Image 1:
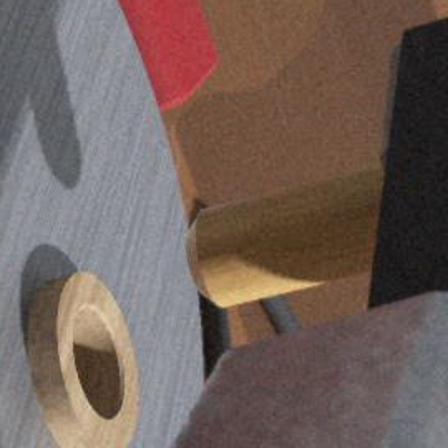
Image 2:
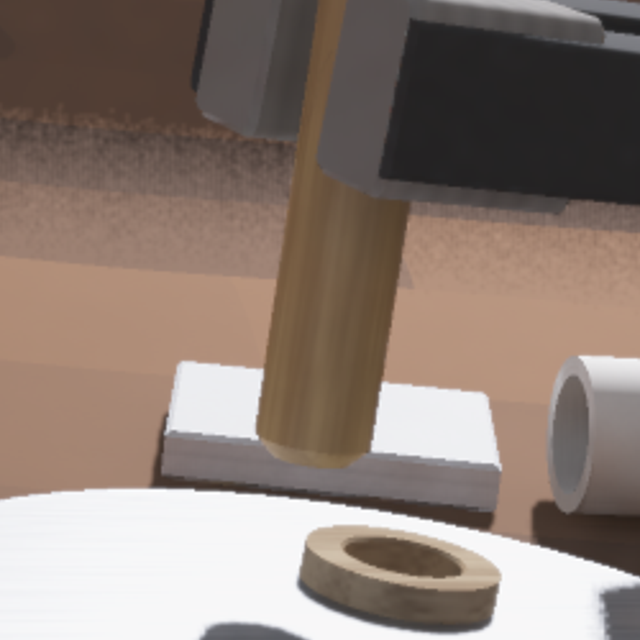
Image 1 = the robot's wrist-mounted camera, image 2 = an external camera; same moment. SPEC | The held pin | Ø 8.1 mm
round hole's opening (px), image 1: (99, 361)
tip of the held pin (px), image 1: (198, 261)
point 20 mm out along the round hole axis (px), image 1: (337, 296)
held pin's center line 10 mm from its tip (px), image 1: (314, 233)
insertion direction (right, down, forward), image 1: [-0.95, 0.29, 0.14]
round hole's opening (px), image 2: (403, 556)
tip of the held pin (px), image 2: (310, 458)
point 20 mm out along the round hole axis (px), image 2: (458, 282)
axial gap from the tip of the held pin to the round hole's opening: 7 mm
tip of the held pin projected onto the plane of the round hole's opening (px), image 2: (291, 555)
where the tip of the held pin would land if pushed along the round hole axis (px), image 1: (120, 283)
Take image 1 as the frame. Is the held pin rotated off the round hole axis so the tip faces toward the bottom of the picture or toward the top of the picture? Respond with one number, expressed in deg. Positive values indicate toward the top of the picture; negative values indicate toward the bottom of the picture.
2
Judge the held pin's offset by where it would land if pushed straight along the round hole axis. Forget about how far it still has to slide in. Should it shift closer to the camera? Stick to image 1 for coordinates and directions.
Yes
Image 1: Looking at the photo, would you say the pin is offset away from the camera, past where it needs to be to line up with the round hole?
Yes
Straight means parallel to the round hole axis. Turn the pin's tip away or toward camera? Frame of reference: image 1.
away
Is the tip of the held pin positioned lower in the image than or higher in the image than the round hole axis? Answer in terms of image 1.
higher
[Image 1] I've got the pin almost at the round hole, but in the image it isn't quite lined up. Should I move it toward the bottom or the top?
bottom
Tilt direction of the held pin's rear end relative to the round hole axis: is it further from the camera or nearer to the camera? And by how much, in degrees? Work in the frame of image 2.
further, 2 degrees
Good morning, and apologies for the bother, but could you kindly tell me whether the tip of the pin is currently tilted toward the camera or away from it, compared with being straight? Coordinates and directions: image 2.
Toward
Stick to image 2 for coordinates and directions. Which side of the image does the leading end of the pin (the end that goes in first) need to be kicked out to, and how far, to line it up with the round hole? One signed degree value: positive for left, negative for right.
2°
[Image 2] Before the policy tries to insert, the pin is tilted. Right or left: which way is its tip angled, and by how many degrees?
Right, 2 degrees
